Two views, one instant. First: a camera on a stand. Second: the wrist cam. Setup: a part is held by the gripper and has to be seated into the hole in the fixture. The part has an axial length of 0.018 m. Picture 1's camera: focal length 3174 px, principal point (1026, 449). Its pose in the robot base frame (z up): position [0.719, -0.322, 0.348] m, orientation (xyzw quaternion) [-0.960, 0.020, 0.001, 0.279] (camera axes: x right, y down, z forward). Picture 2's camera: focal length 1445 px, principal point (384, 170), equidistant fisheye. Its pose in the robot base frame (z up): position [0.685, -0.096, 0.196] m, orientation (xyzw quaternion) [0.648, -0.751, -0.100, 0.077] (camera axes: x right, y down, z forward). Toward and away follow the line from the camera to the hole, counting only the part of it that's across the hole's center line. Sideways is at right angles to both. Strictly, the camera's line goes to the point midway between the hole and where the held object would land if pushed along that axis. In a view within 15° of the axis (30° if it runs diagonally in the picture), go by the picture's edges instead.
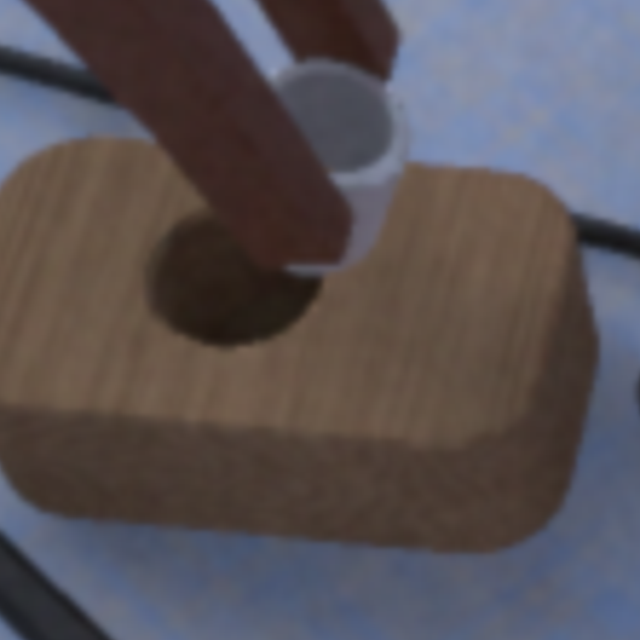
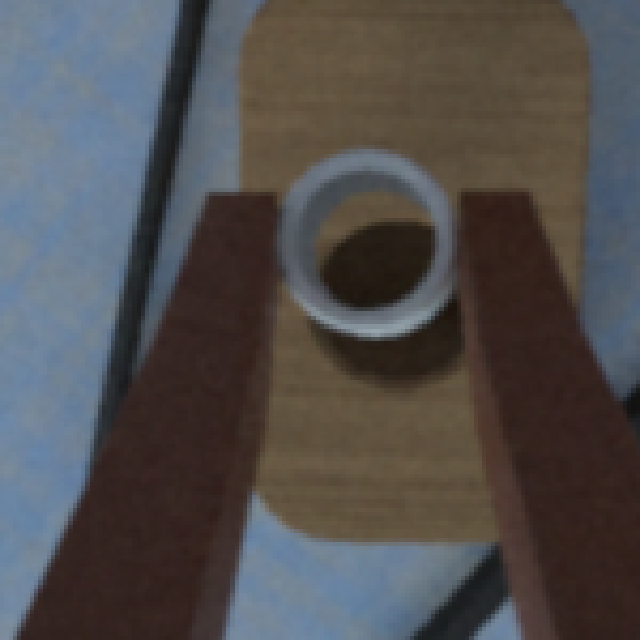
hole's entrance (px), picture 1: (237, 272)
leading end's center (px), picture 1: (303, 208)
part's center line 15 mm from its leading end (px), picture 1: (327, 137)
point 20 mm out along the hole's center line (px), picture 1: (200, 174)
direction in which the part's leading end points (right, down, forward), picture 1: [-0.37, 0.51, 0.78]
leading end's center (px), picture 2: (378, 253)
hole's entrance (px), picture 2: (399, 303)
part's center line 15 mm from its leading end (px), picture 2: (368, 242)
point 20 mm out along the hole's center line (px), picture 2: (399, 364)
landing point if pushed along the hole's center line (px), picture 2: (379, 226)
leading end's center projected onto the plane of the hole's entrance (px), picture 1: (321, 262)
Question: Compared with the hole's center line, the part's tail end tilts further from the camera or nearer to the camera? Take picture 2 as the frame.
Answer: nearer
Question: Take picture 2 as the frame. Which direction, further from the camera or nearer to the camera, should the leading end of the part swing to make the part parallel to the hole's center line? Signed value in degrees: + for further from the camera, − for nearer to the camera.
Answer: -22
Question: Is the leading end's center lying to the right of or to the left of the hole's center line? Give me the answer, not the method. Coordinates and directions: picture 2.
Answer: left
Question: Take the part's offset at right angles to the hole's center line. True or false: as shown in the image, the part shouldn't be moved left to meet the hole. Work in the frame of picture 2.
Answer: True
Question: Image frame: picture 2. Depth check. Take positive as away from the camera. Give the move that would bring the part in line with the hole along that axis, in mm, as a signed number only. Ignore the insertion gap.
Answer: +10.1
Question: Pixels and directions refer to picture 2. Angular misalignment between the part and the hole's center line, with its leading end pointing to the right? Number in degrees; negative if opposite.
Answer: 4
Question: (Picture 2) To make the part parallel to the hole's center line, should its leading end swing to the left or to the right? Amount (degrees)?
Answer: left, 4°
